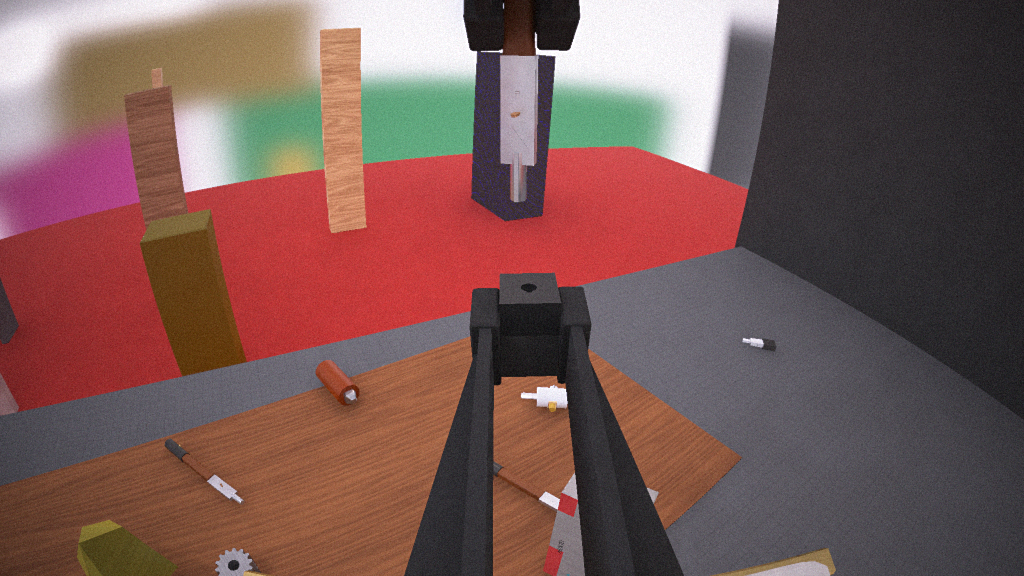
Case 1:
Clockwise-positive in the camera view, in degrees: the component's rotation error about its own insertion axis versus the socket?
16°

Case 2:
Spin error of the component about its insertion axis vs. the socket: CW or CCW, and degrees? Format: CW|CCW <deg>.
CW 16

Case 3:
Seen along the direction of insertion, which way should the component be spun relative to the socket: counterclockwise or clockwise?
It should be spun counterclockwise.

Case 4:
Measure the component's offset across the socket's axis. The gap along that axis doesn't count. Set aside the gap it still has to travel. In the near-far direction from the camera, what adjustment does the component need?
Move it farther from the camera.

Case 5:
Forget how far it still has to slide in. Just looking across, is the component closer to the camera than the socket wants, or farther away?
closer

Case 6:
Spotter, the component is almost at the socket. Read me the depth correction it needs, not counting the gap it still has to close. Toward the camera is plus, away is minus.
-3.6 mm

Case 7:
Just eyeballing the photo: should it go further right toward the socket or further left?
It should go further right.
